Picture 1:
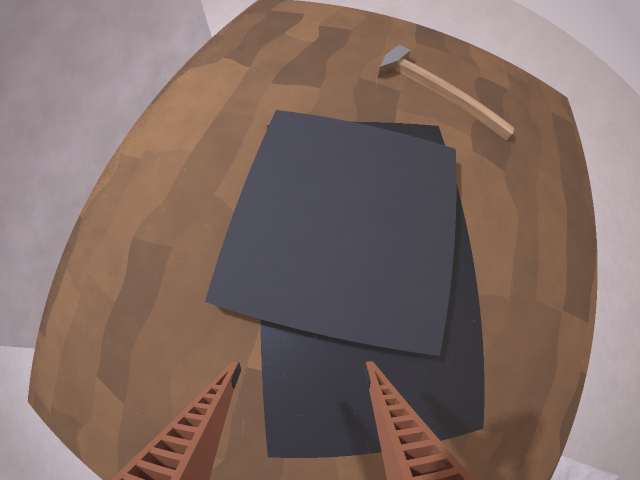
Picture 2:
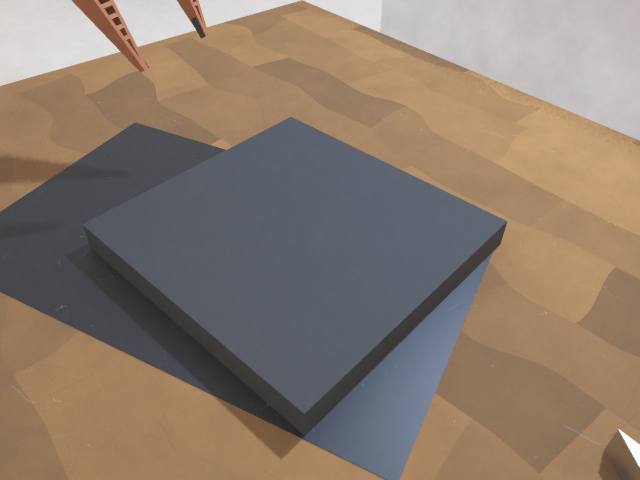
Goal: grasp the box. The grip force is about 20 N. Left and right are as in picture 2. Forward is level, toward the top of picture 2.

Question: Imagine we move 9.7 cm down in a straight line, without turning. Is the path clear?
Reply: Yes
